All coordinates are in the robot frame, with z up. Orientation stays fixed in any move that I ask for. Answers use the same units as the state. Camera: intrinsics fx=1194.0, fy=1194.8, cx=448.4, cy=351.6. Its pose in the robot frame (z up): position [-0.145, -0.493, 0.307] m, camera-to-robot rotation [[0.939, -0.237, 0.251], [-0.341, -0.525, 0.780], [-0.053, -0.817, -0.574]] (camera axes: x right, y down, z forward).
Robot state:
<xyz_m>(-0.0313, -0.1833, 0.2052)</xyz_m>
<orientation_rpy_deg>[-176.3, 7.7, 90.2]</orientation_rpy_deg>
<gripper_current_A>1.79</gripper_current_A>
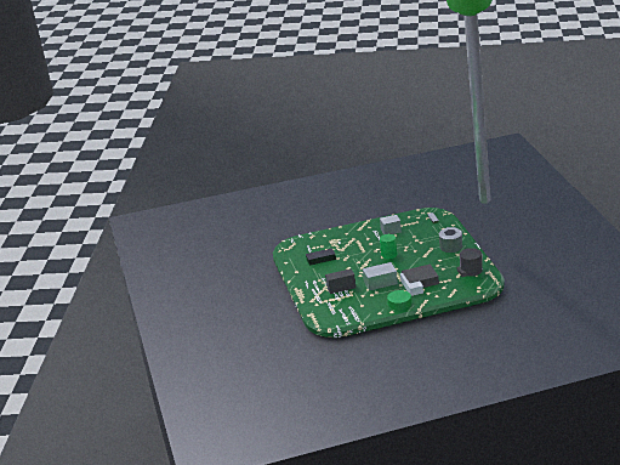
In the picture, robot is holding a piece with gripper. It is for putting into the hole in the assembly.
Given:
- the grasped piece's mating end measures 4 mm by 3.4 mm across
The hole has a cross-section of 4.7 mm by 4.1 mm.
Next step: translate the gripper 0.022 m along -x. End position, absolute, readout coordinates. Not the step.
(-0.0533, -0.1833, 0.2052)
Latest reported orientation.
[-176.3, 7.7, 90.2]
